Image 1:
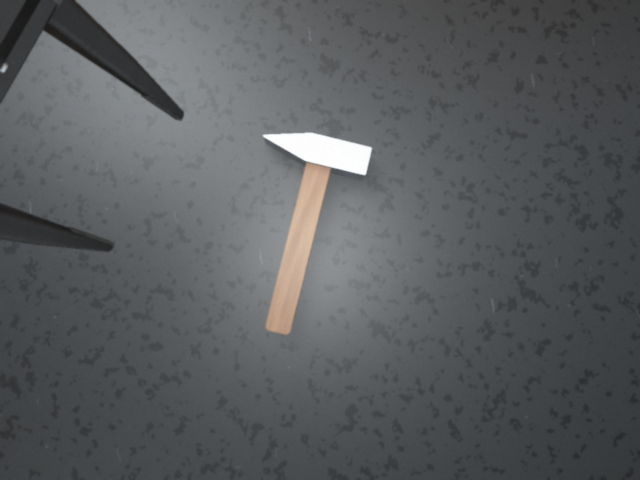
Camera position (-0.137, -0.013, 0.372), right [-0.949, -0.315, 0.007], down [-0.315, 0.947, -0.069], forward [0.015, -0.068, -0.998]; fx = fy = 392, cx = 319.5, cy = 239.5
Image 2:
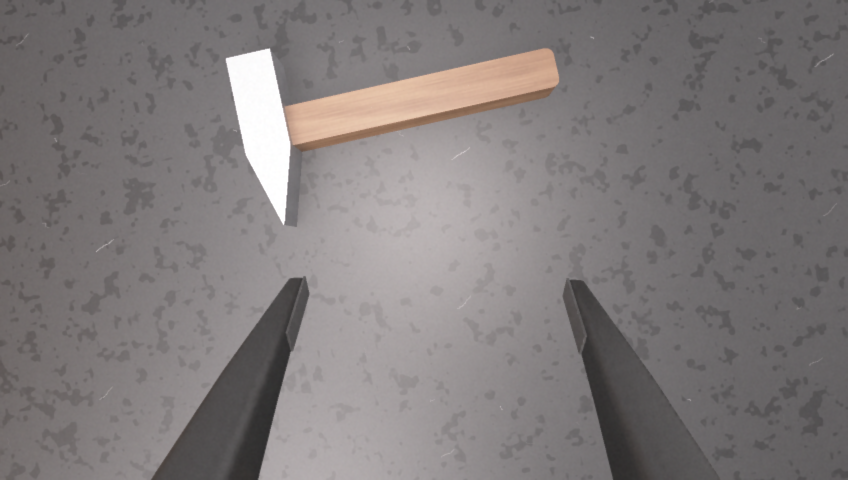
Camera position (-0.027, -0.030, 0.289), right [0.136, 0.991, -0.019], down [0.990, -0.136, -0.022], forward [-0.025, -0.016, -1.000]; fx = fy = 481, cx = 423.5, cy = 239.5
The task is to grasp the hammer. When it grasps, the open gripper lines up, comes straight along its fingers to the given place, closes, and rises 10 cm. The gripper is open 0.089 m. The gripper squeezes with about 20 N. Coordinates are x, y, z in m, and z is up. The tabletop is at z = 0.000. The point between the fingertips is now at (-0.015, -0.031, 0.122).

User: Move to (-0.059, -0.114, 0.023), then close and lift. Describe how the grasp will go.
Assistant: It swings in the fingers, since they grip too far from its center of mass.
